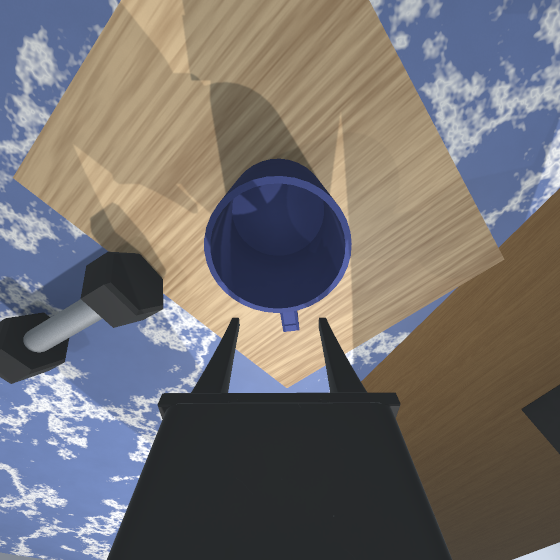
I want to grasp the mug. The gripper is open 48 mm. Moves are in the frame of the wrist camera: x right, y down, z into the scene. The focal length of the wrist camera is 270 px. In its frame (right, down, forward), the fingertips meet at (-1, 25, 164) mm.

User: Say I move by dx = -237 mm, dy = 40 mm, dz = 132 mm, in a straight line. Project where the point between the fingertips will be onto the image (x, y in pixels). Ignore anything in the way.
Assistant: (63, 339)

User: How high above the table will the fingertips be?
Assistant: -2 mm

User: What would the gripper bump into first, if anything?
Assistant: The dumbbell

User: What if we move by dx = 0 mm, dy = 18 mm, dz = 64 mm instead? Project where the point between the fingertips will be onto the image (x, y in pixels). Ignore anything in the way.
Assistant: (279, 331)

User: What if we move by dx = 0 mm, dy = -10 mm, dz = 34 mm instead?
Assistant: (279, 300)

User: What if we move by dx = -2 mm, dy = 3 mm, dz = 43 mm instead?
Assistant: (276, 317)

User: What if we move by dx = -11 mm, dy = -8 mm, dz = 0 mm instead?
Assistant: (261, 307)

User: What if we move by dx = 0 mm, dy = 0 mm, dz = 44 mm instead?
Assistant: (279, 312)

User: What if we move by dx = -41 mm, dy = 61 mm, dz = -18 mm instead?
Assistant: (202, 440)

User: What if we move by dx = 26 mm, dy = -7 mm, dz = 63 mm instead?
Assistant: (310, 302)

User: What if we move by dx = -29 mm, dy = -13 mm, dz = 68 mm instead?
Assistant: (245, 293)
